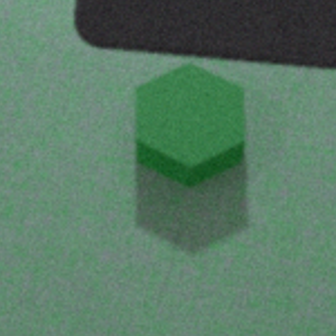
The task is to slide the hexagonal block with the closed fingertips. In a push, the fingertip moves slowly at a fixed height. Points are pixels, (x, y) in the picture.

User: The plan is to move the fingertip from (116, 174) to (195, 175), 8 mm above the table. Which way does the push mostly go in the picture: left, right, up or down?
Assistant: right

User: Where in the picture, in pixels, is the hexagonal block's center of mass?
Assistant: (189, 124)

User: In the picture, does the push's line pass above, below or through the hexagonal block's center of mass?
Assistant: Below it

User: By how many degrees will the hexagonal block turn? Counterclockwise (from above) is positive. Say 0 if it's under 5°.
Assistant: 22
